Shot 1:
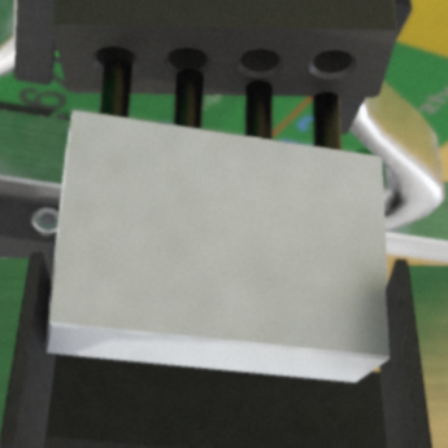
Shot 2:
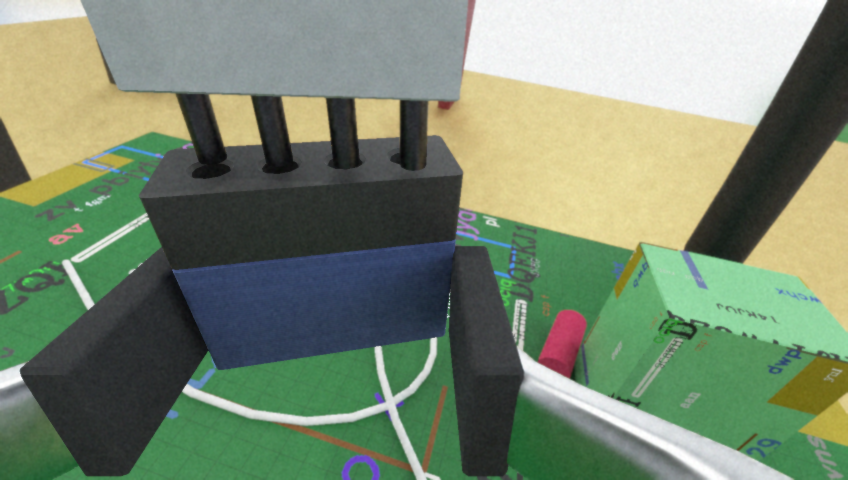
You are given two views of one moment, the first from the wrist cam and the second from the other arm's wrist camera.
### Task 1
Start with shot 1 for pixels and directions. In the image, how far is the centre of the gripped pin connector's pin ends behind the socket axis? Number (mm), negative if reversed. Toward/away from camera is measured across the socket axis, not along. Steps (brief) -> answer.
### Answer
Shot 1: leading end at (224, 82), socket at (223, 63)
Shot 2: leading end at (313, 161), socket at (312, 161)
Let g be the gap along the axis, d the offset away from shot 1's camera, and s the offset to the right in shot 1
s ≈ 0.1 mm
In shot 1 it looks 2.2 mm out along the axis: 0.8 g + 0.6 d = 2.2
In shot 2 it looks 0.0 mm out along the axis: 0.9 g - 0.44 d - 0.02 s = 0.0
Solving: g = 1.1 mm, d = 2.2 mm
Answer: 2.2
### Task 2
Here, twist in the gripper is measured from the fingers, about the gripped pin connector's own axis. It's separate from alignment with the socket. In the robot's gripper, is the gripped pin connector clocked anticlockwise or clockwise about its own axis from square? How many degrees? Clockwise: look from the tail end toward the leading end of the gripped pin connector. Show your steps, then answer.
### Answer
Across its leading end, its midline runs from (105, 63) to (337, 101)
Square in the fingers, that would run from (105, 79) to (344, 86)
So it's rolled about 13° clockwise
Answer: clockwise, 13°
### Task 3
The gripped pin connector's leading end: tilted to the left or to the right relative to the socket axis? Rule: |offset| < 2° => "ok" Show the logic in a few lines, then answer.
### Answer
Leading end at (224, 82)
30 mm back along its center line: (216, 336)
If it were straight, that would be at (220, 335)
The difference has a component of 4.0 px to the left
At about 10.1 px/mm, that's 4.0 / 10.1 = 0.4 mm
Its tail end leans asin(0.4 / 30) = 1° that way, so its leading end points to the right
Answer: ok
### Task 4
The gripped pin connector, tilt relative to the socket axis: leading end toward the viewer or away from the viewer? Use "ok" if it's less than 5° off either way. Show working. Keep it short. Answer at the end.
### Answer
If it were straight, the gripped pin connector would be seen about 55° from end-on
It's seen about 55° from end-on
Its tail end leans 55 - 55 = 0°
Answer: ok
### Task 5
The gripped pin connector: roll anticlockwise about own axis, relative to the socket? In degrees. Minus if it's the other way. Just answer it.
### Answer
-13
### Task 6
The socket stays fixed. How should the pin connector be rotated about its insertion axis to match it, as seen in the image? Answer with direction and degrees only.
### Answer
counterclockwise 13 degrees
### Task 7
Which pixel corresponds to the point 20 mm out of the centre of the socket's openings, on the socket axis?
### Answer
(221, 225)
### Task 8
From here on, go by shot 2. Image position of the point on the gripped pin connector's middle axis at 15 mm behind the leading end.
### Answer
(291, 21)
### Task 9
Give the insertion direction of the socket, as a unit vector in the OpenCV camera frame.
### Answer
[-0.03, 0.80, 0.60]
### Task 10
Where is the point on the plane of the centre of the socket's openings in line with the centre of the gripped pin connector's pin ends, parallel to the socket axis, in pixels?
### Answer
(314, 169)
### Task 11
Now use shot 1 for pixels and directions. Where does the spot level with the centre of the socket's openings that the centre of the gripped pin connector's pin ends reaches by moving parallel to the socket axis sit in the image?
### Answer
(224, 75)
